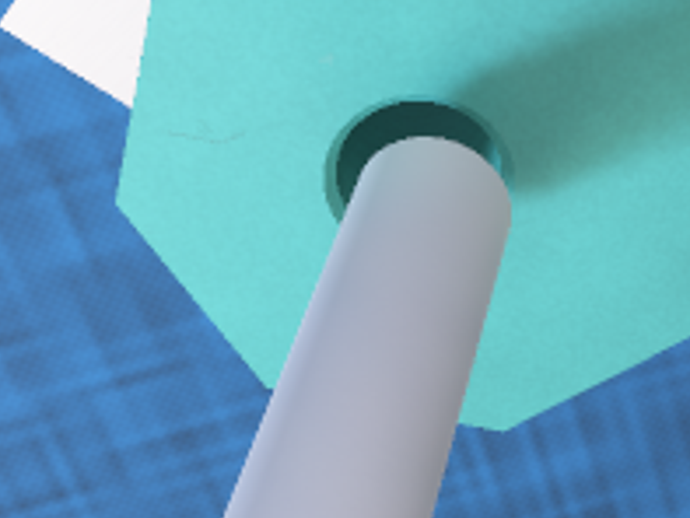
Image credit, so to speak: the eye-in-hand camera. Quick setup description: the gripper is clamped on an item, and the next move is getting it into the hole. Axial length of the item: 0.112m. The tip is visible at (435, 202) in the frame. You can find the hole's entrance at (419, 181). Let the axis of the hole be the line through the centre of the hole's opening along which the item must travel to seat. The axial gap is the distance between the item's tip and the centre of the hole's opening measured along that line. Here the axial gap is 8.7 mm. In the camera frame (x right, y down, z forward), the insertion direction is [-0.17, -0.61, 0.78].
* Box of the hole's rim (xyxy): [335, 106, 502, 253]
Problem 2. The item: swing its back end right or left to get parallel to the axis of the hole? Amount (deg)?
Right, 11°
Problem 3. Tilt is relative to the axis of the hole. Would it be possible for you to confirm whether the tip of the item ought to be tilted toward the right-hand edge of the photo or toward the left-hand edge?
It ought to be tilted toward the left-hand edge.
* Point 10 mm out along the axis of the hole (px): (422, 225)
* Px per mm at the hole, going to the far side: 8.1
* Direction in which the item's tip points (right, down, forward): [0.02, -0.61, 0.79]
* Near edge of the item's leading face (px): (431, 139)
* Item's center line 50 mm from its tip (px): (344, 477)
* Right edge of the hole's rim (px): (502, 178)
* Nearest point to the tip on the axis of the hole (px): (422, 219)
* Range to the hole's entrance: 24.0 cm
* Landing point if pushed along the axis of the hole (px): (433, 164)
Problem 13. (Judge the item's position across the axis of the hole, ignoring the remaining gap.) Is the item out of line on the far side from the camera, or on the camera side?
On the camera side, 2.0 mm.
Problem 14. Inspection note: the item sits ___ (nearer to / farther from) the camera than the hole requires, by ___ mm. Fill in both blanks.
Nearer to, 2.0 mm
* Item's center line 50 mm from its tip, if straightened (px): (455, 474)
